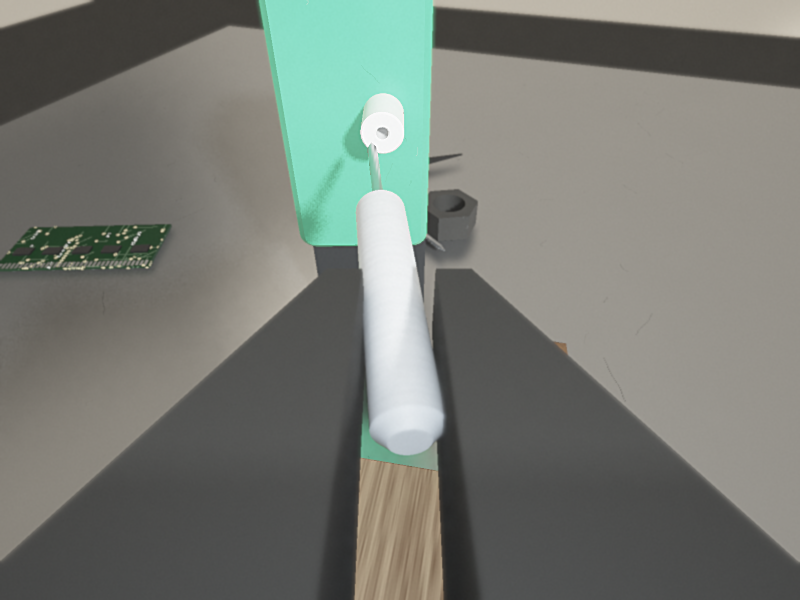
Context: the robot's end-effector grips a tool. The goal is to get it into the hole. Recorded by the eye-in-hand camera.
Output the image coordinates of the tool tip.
(371, 142)

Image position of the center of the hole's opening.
(382, 134)

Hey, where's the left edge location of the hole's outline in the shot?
(375, 133)

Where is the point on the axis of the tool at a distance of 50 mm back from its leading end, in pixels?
(388, 275)

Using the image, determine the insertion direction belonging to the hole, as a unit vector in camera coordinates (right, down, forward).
[0.00, -0.68, 0.74]

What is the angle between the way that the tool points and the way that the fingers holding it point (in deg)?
5.6°

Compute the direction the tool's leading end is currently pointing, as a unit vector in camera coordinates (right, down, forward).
[-0.10, -0.67, 0.74]

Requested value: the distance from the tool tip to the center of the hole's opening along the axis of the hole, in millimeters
6.1 mm

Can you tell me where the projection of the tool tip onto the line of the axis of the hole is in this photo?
(381, 145)

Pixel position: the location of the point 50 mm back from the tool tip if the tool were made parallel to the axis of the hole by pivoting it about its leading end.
(359, 277)

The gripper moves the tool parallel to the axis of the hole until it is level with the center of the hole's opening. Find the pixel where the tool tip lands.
(372, 131)

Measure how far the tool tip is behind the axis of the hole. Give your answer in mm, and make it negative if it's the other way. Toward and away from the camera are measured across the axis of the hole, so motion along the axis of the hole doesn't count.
-0.3

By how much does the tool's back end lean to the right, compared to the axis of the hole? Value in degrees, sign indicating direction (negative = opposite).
5.5

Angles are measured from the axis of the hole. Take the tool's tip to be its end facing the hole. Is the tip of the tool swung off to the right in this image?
No.

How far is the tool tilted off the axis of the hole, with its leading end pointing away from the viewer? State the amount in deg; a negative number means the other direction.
0.7

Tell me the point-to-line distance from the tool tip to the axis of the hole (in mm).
2.5 mm
